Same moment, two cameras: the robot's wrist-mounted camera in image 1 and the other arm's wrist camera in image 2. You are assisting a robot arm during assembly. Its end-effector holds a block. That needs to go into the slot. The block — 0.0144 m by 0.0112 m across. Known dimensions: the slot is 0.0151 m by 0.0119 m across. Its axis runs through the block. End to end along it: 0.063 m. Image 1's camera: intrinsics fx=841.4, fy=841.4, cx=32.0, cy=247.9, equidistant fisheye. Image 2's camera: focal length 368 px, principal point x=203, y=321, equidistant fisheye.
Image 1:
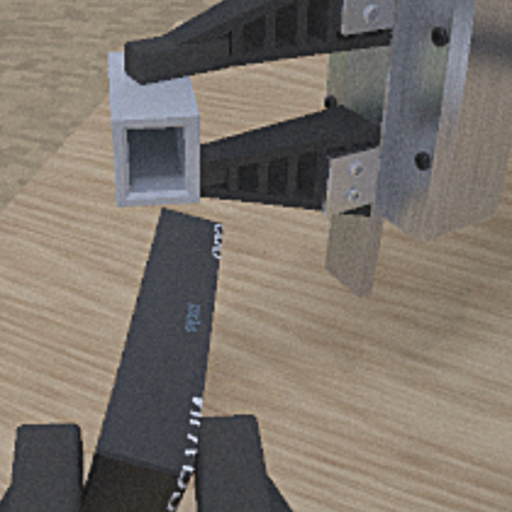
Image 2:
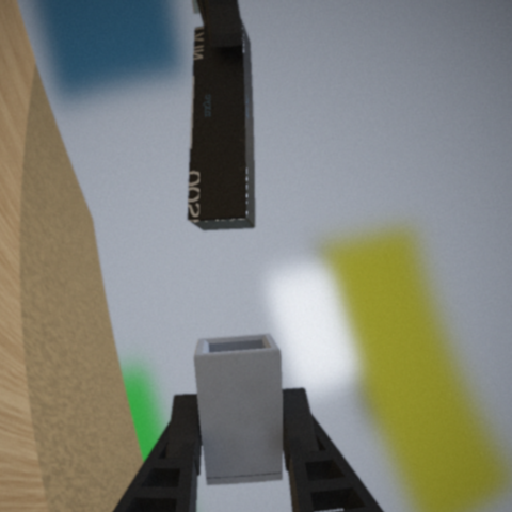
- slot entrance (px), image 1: x=157, y=162
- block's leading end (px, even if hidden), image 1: x=182, y=248
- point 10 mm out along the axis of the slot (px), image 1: x=160, y=186
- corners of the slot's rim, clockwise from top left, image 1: x=126, y=131, x=184, y=128, x=186, y=192, x=130, y=195
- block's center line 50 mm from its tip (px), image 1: x=145, y=433
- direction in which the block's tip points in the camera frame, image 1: [0.24, -0.48, 0.84]
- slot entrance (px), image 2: x=235, y=343
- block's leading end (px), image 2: x=222, y=225
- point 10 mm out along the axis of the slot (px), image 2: x=233, y=306
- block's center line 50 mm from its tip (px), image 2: x=223, y=64
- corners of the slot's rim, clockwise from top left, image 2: x=208, y=340, x=261, y=336, x=267, y=347, x=206, y=351
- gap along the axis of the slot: 0.0308 m
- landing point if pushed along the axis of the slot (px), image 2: x=232, y=346
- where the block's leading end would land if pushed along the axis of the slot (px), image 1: x=170, y=166
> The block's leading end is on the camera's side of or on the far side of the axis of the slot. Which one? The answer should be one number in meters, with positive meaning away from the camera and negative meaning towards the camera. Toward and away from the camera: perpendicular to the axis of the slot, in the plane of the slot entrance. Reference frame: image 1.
0.0013
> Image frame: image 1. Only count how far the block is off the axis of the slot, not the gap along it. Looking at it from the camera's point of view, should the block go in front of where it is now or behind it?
front
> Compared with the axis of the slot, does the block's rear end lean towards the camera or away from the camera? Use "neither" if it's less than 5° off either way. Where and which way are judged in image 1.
towards
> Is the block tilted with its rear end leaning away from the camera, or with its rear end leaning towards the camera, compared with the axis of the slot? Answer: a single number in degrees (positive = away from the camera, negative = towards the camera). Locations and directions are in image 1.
-7
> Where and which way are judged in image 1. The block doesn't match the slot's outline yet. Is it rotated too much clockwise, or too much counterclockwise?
It's rotated too much clockwise.
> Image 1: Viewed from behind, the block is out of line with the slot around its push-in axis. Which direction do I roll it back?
Counterclockwise
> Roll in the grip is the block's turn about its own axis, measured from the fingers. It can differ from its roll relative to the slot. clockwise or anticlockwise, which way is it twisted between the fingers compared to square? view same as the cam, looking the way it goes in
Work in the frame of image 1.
clockwise
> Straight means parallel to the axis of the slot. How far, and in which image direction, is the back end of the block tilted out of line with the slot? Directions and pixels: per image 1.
9° to the left
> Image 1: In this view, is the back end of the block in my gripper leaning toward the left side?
Yes
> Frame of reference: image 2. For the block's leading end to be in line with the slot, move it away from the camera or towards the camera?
away
